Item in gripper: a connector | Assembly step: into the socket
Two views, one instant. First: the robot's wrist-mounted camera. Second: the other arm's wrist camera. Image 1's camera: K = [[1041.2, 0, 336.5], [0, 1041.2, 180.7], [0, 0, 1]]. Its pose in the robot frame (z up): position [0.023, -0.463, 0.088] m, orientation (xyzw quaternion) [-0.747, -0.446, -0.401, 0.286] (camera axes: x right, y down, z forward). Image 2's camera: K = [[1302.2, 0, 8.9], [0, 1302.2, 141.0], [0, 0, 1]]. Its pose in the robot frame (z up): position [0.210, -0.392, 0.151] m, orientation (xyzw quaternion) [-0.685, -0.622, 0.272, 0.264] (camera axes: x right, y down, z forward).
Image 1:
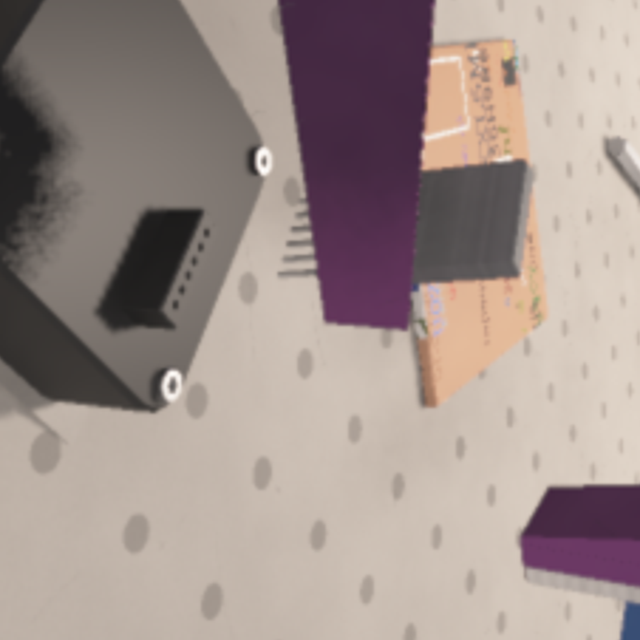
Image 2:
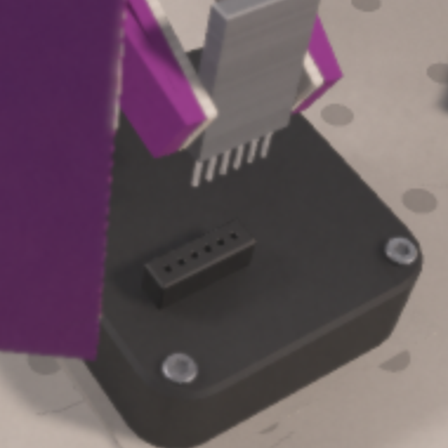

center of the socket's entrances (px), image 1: (191, 268)
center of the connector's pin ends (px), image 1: (290, 237)
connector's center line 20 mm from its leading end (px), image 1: (422, 225)
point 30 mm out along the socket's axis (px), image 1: (380, 276)
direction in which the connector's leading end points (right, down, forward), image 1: [-0.89, 0.10, 0.45]
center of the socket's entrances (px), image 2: (201, 251)
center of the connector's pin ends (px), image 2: (229, 169)
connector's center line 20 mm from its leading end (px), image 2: (251, 70)
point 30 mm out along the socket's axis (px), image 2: (228, 131)
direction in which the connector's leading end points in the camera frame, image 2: [-0.03, 0.70, 0.71]
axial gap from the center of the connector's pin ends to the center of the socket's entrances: 15.9 mm
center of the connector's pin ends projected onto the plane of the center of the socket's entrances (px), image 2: (215, 229)
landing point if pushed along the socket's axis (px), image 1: (194, 234)
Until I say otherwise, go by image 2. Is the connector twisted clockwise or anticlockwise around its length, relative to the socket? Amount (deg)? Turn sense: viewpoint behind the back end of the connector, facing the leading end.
0°
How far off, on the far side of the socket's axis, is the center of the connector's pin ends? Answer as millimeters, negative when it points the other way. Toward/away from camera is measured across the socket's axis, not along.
4.8
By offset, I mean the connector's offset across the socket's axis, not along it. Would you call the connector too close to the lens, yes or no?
No
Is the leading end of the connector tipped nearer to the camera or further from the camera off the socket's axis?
nearer
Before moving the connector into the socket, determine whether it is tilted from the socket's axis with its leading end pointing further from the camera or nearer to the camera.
nearer
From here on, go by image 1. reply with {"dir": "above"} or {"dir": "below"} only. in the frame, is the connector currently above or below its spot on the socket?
{"dir": "above"}
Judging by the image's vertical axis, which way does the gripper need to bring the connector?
Down
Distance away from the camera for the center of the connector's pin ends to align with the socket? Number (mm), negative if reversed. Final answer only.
-0.5
